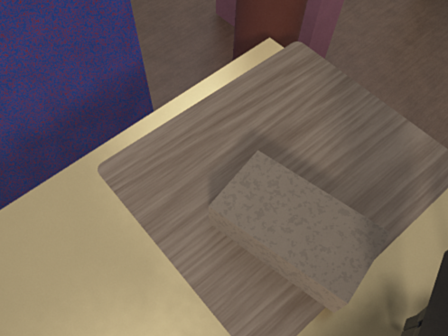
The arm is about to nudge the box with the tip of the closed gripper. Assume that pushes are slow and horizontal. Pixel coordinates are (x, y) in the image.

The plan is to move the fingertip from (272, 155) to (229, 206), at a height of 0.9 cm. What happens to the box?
It slides, and turns counterclockwise by about 35° (seen from above).
